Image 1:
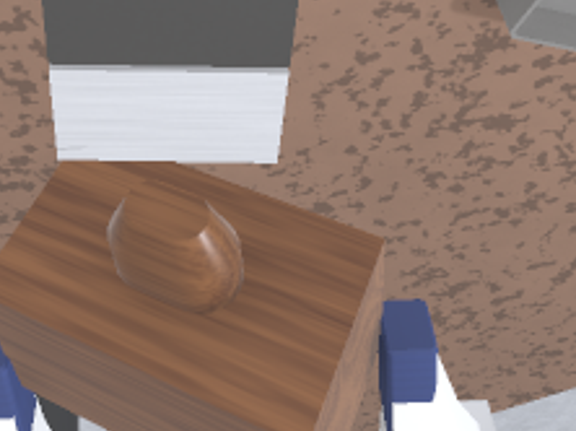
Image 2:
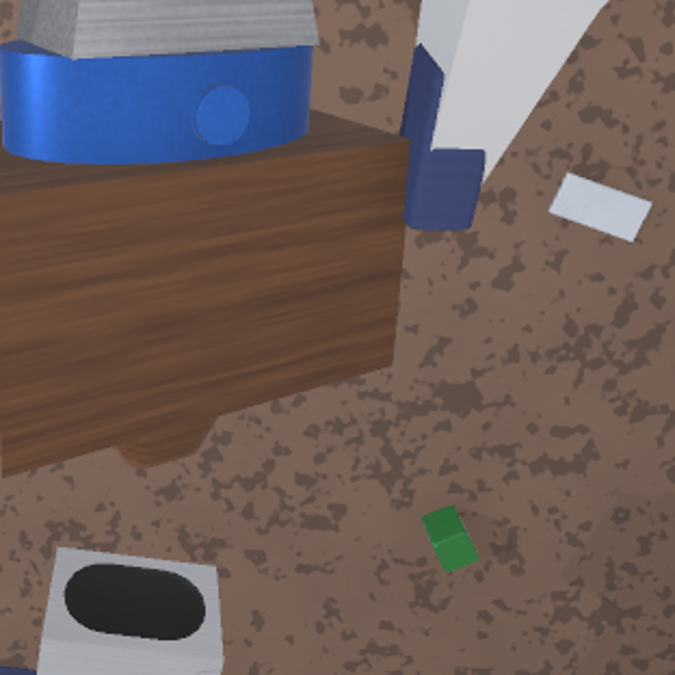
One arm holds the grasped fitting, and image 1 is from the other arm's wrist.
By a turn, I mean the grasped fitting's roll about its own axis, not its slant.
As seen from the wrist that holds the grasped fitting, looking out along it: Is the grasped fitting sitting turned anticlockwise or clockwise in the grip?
anticlockwise
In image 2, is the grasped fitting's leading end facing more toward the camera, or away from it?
away
